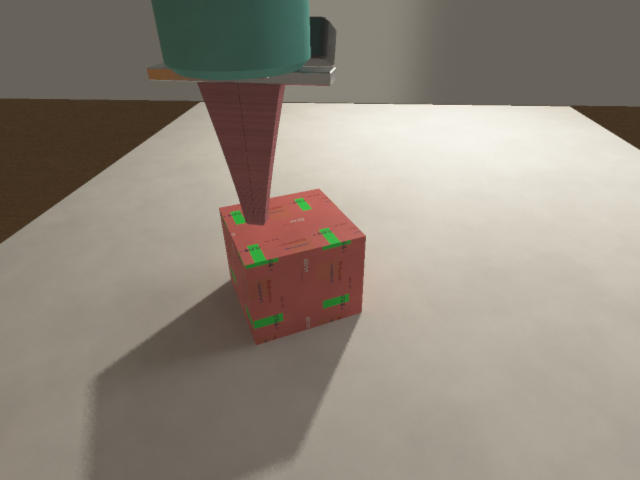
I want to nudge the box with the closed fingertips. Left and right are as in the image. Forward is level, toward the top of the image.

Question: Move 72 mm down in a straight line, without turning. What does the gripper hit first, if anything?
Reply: The box
